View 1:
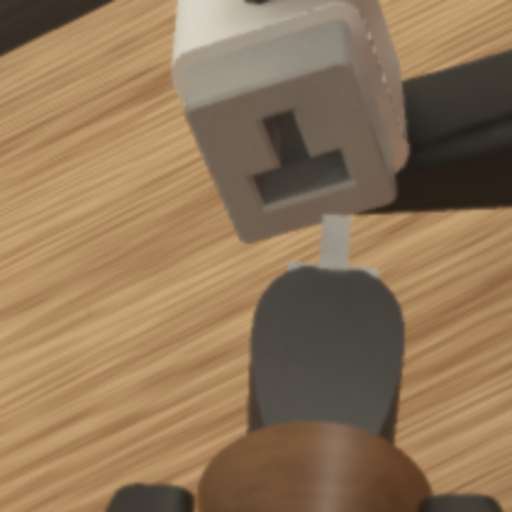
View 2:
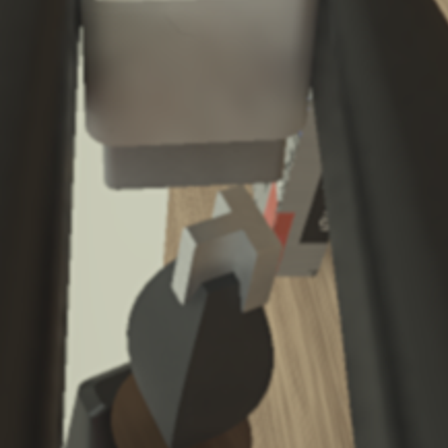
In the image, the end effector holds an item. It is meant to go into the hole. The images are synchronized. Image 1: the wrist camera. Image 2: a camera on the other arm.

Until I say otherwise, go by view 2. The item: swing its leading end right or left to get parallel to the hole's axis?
Left

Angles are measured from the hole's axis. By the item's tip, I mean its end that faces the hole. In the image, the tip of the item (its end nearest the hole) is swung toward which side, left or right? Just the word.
right

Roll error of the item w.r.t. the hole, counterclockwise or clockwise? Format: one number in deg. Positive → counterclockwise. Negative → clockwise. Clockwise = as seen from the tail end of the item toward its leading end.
-22

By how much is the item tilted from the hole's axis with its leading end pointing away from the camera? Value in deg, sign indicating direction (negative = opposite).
-1

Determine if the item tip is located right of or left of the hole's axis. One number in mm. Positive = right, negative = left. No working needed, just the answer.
4.1

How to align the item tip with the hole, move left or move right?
Left

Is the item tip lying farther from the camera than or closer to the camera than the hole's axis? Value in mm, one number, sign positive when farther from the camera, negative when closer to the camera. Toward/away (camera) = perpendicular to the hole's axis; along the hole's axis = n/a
-2.1

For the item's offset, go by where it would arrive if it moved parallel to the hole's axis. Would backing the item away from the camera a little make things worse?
No

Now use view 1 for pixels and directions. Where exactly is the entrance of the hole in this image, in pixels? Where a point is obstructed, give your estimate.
(292,157)

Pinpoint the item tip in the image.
(334,253)

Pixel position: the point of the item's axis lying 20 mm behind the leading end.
(324,380)

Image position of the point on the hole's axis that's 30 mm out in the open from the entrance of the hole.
(294,358)

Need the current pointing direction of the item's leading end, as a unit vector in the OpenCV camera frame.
[0.04, -0.65, 0.76]

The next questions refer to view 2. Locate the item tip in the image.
(226,224)

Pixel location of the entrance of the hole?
(187,123)

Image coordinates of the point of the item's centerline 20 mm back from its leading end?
(200,342)

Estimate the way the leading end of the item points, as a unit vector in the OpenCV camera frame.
[0.11, -0.75, -0.65]

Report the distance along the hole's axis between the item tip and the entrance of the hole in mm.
11.5 mm

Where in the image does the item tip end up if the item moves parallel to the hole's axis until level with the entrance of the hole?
(231,141)

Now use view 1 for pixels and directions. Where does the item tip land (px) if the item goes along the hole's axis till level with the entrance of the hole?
(331,182)

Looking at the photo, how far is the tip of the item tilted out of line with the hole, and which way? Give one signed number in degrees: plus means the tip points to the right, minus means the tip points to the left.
3°

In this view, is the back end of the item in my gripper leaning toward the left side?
Yes

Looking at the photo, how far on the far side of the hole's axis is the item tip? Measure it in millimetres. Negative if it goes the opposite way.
2.8
